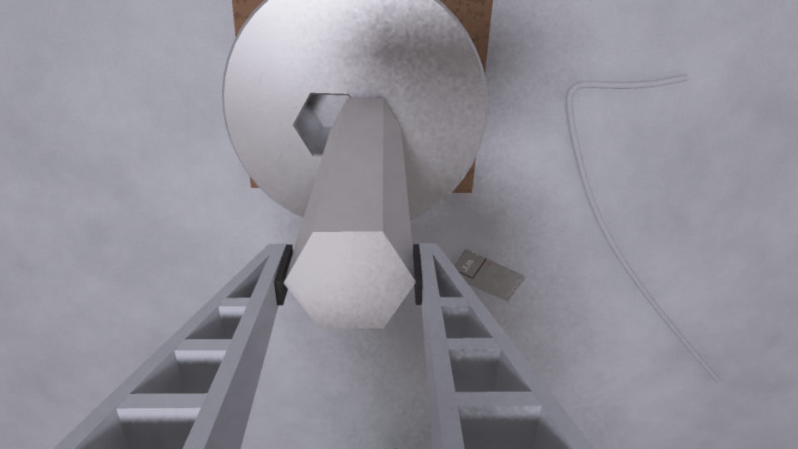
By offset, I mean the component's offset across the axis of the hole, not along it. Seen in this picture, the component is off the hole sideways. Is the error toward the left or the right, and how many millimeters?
Toward the right, 14.4 mm
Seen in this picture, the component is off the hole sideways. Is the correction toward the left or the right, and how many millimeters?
Toward the left, 14.4 mm
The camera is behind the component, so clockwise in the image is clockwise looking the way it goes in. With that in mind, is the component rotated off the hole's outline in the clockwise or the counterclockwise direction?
It's rotated off in the counterclockwise direction.
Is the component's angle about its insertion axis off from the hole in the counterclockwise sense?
Yes.
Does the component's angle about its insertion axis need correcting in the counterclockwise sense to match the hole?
No.
